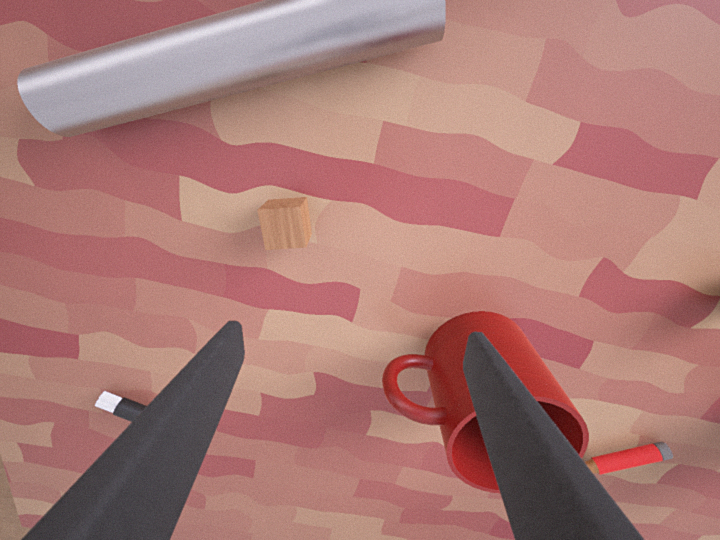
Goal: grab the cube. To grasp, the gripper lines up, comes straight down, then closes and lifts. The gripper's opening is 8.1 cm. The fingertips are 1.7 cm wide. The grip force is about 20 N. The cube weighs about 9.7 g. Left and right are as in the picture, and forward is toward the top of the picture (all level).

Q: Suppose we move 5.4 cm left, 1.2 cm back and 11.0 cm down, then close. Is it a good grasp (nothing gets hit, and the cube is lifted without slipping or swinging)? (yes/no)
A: no

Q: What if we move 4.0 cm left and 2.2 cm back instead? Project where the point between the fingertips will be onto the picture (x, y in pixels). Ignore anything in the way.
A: [253, 388]

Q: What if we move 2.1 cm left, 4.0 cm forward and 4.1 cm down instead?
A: [307, 207]

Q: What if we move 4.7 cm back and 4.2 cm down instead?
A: [357, 369]

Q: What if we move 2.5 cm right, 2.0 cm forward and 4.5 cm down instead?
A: [412, 247]
